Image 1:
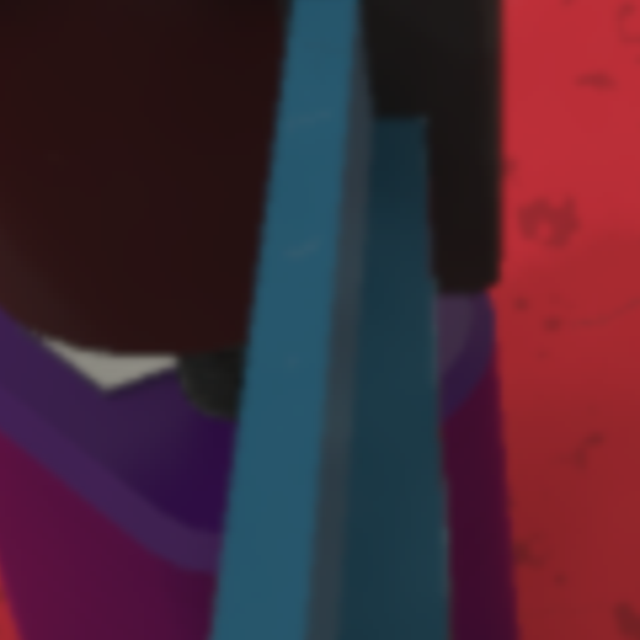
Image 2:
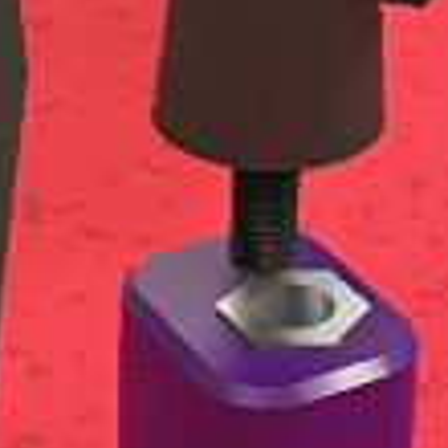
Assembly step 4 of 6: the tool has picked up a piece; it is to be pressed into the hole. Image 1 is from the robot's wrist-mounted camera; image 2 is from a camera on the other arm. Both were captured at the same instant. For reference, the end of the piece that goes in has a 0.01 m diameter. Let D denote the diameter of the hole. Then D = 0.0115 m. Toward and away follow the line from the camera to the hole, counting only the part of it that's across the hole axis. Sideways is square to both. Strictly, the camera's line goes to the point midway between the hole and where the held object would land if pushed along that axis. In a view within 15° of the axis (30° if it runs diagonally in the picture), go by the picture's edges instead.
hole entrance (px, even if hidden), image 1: (152, 273)
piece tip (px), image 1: (245, 367)
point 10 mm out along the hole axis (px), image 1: (134, 188)
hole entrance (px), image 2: (294, 305)
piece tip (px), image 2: (261, 259)
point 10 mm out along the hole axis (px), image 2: (297, 241)
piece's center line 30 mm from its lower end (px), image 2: (271, 70)
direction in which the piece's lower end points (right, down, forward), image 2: [-0.07, 0.95, 0.31]
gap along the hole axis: 0 mm
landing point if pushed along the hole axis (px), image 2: (261, 261)
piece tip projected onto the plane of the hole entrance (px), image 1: (245, 369)
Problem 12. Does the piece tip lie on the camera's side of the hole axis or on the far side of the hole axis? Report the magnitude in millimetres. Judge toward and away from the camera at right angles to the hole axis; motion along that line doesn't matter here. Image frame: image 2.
far side, 12 mm
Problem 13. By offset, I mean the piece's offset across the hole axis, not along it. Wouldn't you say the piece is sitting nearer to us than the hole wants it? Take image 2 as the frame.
No
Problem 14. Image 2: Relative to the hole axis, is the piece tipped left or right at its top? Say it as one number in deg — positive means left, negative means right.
-1
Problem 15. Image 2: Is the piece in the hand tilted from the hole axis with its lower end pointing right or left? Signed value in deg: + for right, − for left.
-1
